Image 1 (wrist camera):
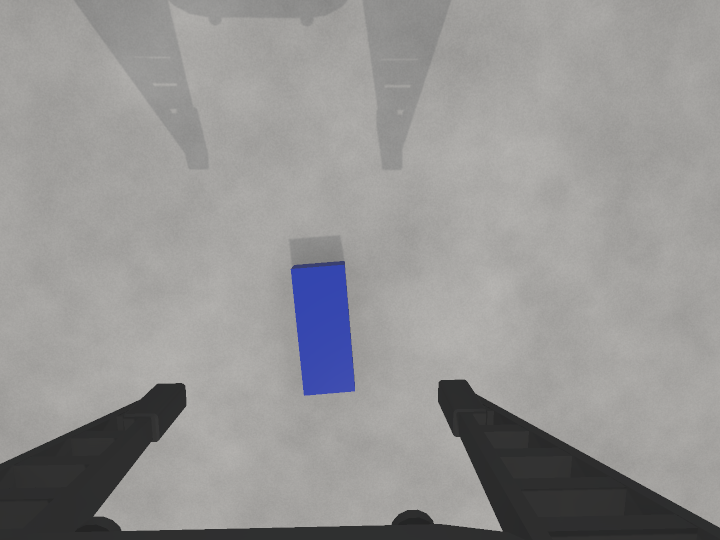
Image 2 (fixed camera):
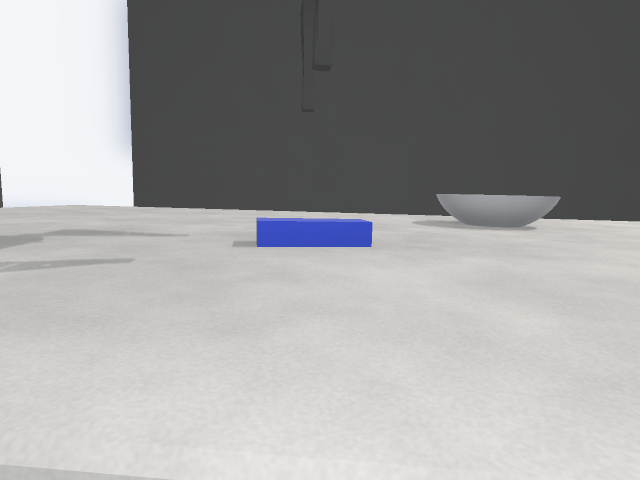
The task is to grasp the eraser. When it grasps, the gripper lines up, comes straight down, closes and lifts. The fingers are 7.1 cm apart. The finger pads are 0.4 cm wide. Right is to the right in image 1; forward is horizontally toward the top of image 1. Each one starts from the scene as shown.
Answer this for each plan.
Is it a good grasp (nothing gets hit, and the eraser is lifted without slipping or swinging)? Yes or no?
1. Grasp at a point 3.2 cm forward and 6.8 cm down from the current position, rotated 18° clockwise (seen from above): No
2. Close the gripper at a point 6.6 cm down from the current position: Yes
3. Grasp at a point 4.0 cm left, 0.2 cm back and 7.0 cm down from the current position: No
